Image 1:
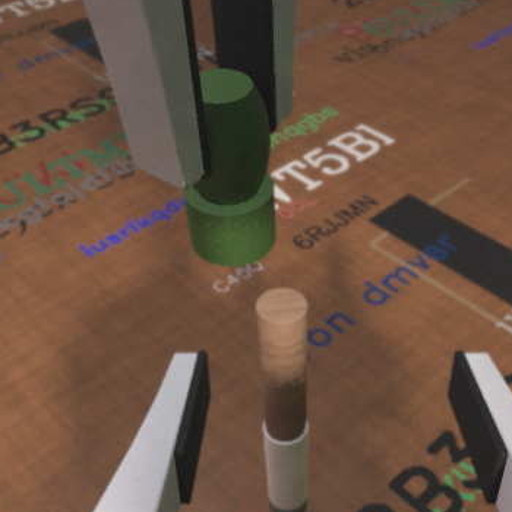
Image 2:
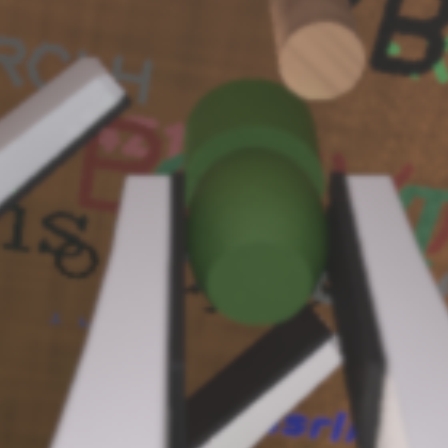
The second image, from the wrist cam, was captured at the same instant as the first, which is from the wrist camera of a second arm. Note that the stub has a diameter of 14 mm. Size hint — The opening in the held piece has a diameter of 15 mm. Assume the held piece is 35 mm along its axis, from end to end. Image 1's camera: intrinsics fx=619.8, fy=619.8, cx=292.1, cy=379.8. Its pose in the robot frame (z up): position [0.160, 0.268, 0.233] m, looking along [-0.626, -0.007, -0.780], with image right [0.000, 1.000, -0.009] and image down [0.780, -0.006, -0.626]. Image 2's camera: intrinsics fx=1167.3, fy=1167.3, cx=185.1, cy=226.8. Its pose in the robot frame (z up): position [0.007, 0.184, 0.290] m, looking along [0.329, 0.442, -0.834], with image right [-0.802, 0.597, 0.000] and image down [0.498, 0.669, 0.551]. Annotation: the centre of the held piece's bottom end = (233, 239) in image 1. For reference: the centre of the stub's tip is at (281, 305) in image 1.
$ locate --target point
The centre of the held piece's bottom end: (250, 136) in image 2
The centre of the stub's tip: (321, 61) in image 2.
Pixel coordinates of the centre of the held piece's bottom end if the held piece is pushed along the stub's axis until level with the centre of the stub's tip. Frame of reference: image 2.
(241, 47)

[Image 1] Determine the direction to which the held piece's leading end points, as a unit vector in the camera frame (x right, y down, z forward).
[0.00, 0.61, 0.79]

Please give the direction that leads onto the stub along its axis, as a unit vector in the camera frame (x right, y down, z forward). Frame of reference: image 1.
[0.01, 0.63, 0.78]

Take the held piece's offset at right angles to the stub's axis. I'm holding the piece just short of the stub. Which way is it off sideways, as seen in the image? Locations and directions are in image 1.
Left.

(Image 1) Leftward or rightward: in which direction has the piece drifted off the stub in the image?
Leftward

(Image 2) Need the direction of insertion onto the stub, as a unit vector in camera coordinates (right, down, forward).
[0.00, -0.55, 0.83]

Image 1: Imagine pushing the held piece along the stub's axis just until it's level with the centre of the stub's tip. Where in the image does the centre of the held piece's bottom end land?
(243, 330)

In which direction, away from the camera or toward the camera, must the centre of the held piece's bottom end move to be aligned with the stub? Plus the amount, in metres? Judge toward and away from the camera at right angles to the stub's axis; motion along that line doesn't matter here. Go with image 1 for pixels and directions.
Away, 0.0083 m

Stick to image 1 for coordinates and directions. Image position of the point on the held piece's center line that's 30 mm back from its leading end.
(221, 111)

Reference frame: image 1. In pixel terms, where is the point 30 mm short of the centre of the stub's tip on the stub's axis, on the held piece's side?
(278, 212)

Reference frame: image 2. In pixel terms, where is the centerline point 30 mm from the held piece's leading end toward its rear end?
(258, 260)
